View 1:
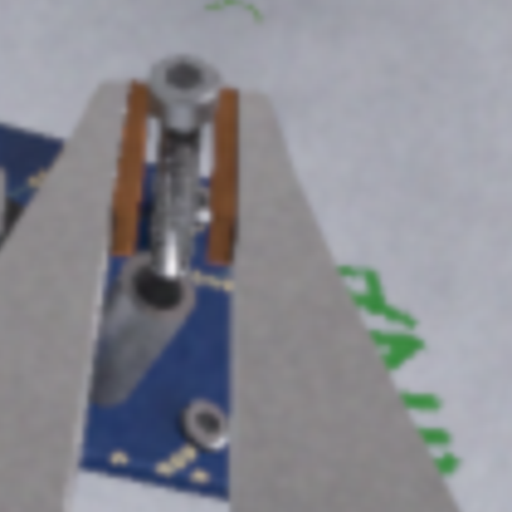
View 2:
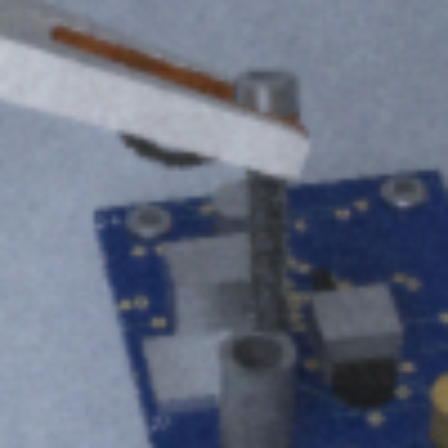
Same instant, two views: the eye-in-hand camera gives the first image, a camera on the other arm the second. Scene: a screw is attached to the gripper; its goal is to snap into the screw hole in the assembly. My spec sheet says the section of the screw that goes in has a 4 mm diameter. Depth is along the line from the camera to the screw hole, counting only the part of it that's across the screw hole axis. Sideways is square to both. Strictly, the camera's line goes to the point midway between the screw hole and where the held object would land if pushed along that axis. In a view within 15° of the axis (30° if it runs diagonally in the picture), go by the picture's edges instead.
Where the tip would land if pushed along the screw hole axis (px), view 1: [159, 277]
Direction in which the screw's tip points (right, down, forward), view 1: [0.00, 0.71, 0.71]
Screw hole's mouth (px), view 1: [158, 286]
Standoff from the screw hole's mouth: 3 mm
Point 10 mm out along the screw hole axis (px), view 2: [257, 267]
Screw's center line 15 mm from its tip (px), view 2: [267, 174]
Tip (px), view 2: [269, 331]
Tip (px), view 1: [170, 262]
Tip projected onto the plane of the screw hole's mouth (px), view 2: [269, 352]
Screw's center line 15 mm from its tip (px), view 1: [178, 151]
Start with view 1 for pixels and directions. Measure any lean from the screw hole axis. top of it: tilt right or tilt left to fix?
right
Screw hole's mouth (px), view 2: [257, 352]
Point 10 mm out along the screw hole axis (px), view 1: [201, 225]
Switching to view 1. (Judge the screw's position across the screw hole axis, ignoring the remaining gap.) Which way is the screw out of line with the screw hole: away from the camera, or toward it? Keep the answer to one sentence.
It is out of line away from the camera.
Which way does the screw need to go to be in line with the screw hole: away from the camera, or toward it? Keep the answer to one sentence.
It needs to go toward the camera.
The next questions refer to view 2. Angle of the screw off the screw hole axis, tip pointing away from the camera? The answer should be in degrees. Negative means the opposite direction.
-21
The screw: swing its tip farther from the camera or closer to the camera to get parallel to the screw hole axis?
Farther
